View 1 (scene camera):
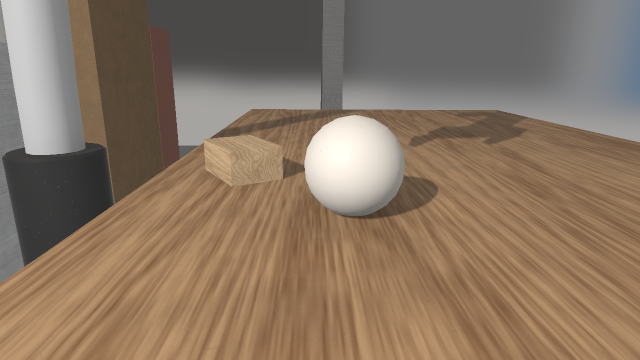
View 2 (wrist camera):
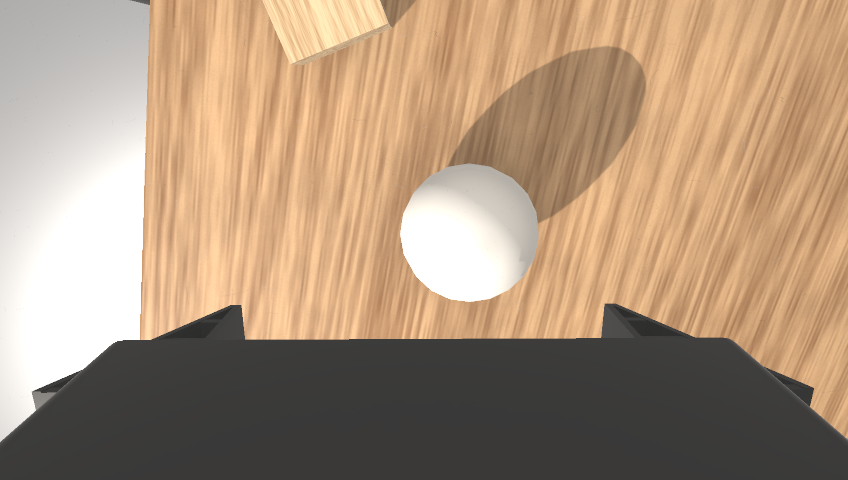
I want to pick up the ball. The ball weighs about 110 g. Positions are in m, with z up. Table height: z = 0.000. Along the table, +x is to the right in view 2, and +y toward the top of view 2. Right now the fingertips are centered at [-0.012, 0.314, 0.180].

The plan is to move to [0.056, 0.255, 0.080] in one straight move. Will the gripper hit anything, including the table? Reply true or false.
false

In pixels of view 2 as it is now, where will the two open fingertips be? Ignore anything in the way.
[469, 350] and [668, 349]

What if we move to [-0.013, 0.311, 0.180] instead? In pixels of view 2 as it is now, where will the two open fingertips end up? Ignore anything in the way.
[238, 340] and [594, 339]

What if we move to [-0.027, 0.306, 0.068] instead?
[287, 235] and [490, 234]

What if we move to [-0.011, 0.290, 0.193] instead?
[241, 441] and [612, 440]

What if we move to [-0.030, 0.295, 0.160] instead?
[211, 358] and [516, 357]

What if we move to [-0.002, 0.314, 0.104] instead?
[330, 243] and [567, 242]

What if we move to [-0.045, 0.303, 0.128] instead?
[199, 293] and [460, 292]

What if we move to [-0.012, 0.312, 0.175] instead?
[250, 329] and [595, 328]
